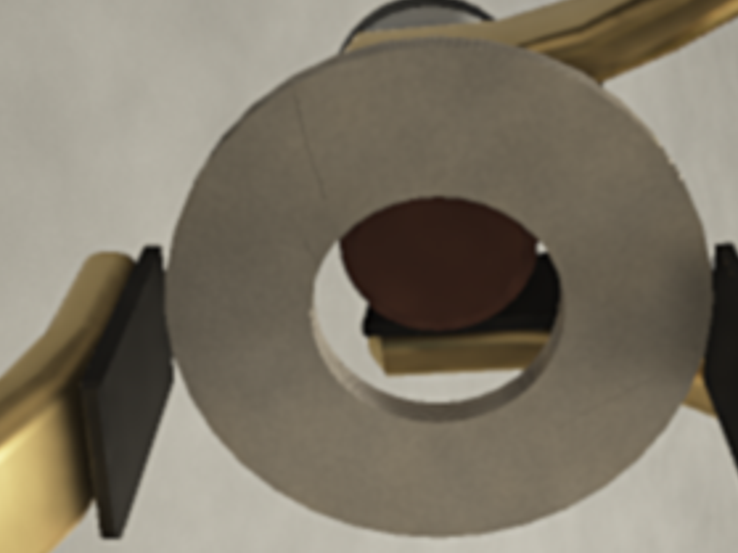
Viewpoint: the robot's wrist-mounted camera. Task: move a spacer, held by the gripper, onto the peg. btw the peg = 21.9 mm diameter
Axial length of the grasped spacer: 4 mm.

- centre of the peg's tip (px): (439, 247)
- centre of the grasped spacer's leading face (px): (437, 295)

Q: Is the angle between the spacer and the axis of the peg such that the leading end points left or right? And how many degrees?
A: right, 1°

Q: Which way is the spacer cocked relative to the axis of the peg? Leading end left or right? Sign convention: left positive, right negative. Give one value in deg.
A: -1
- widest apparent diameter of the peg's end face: 166 px
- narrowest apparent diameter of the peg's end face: 152 px

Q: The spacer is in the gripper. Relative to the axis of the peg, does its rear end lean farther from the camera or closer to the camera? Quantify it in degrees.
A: farther, 1°
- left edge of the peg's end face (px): (356, 253)
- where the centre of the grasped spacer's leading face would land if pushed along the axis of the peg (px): (437, 291)

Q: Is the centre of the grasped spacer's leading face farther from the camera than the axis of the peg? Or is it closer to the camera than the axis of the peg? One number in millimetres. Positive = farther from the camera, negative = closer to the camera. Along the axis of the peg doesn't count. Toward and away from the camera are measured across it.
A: 5
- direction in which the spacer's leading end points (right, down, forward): [0.01, -0.43, 0.90]
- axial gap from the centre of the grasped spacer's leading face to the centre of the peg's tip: 1 mm
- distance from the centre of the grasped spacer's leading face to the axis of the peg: 5 mm
